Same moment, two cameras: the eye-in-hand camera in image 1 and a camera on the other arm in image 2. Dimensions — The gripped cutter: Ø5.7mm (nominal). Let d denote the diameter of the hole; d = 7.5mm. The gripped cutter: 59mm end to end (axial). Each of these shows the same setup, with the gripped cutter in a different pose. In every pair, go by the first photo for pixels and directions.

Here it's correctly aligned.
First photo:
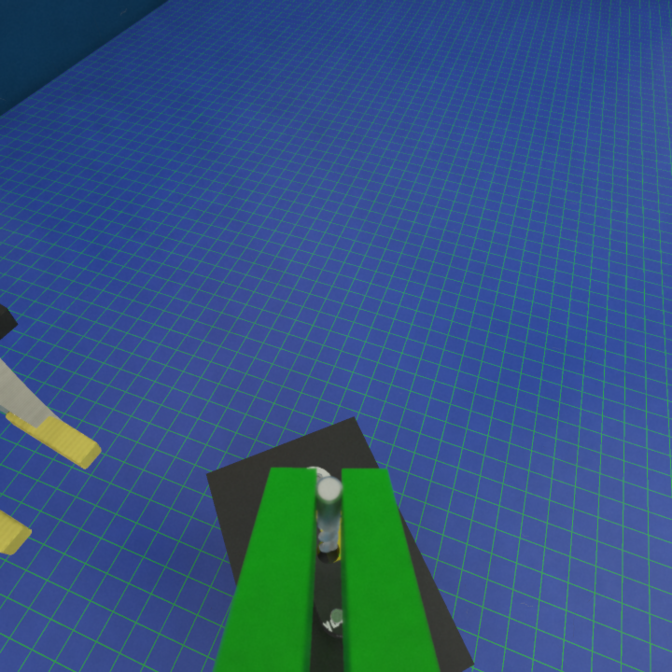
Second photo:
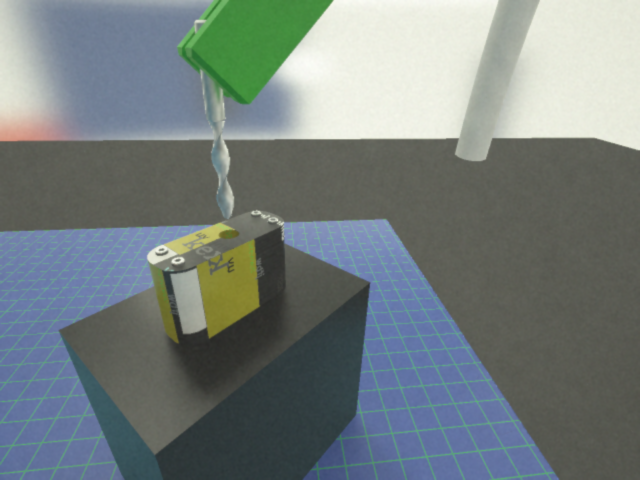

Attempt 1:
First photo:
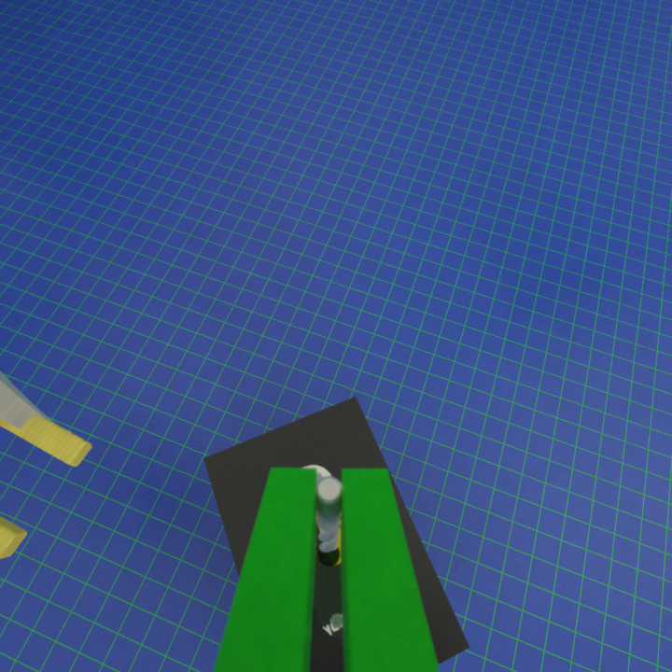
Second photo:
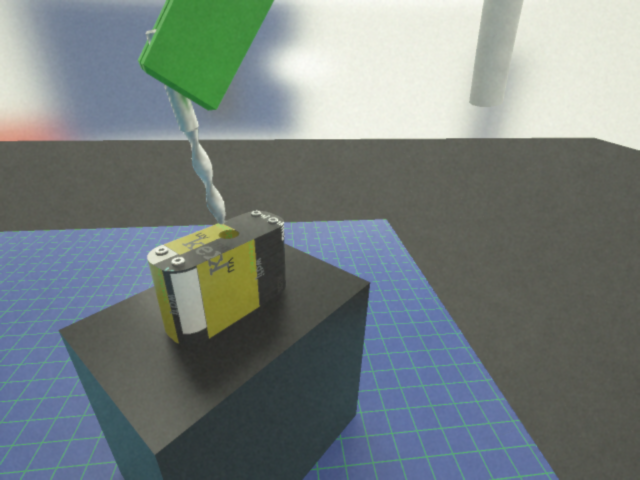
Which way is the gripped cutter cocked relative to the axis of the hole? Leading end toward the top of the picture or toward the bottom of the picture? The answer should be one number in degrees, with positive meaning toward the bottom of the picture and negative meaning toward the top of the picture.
10

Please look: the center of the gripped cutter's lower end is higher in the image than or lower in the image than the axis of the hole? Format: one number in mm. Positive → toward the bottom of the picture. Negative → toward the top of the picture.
-2.3

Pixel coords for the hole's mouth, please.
(328, 554)
